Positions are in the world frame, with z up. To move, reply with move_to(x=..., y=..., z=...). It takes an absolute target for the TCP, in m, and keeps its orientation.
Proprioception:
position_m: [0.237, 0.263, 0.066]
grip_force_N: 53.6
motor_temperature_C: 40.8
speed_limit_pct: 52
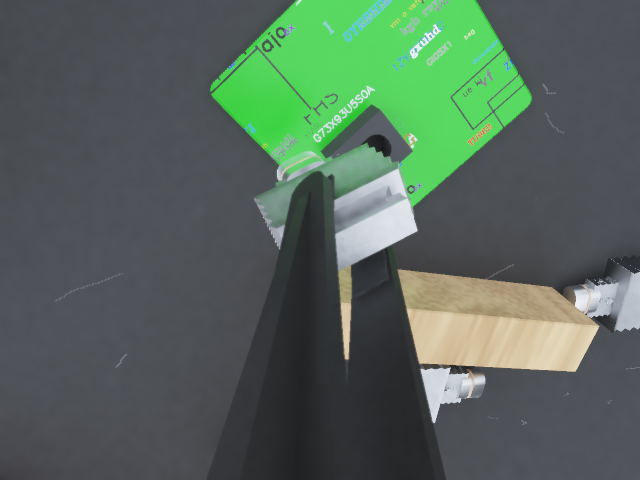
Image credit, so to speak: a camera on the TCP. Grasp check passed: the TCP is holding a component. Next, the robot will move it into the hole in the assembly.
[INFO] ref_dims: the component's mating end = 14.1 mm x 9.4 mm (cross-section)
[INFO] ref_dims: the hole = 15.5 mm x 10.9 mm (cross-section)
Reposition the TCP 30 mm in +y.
move_to(x=0.237, y=0.293, z=0.066)
